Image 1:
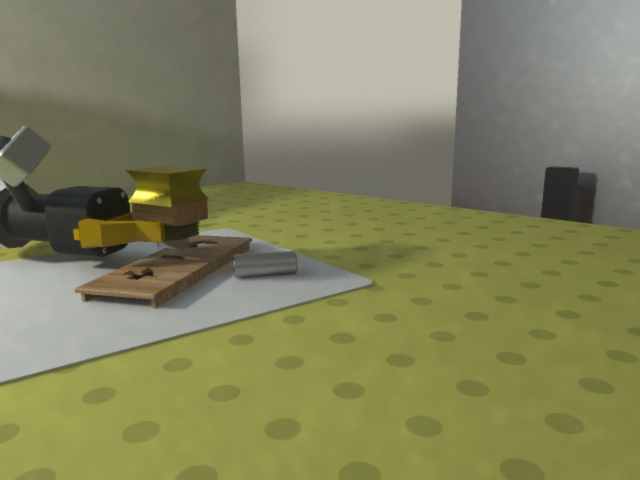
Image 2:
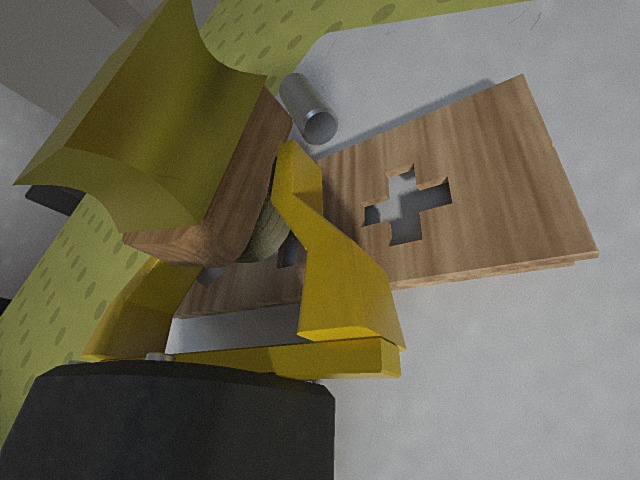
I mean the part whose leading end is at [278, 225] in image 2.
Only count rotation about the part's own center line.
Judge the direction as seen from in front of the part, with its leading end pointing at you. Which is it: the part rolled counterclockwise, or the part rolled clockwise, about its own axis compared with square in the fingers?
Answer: counterclockwise

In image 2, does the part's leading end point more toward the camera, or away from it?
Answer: away
